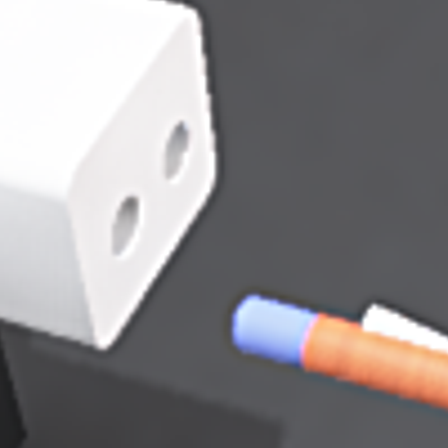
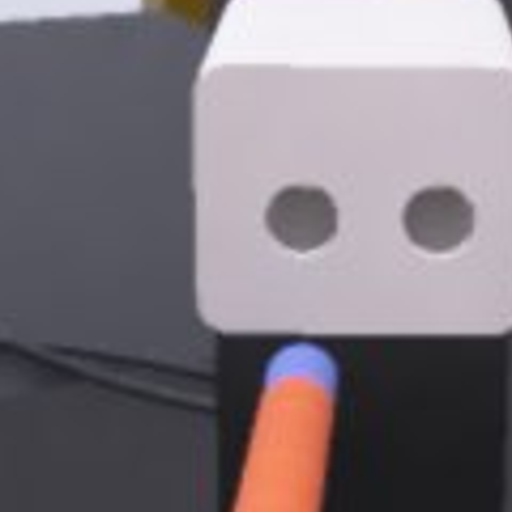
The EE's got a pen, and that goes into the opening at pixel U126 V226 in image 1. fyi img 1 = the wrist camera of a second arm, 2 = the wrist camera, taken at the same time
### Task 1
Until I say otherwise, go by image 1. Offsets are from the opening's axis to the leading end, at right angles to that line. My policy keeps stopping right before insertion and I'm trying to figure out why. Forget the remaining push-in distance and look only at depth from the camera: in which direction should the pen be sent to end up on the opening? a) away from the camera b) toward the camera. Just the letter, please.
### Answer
b
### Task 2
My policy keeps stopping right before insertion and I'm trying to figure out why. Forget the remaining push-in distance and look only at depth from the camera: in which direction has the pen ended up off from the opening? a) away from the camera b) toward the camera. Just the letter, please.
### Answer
a
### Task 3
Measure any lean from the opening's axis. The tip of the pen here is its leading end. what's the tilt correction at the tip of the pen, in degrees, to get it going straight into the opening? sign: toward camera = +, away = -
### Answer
+3°
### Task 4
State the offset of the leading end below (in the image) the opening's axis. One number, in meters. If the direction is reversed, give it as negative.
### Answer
0.009
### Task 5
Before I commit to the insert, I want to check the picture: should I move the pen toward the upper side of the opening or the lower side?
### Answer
Move it toward the upper side in the picture.
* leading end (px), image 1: (241, 322)
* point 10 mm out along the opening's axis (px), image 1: (185, 242)
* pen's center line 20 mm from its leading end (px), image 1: (357, 354)
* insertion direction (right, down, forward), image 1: [-0.91, -0.30, 0.27]
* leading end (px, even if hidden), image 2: (303, 375)
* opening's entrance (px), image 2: (302, 219)
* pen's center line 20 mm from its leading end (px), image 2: (292, 431)
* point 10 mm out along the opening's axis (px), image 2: (299, 242)
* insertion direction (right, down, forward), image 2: [-0.02, -0.31, 0.95]
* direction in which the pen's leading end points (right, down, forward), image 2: [0.00, -0.28, 0.96]
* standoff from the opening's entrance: 0.018 m
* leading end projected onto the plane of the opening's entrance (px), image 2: (307, 327)
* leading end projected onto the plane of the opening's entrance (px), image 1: (140, 293)
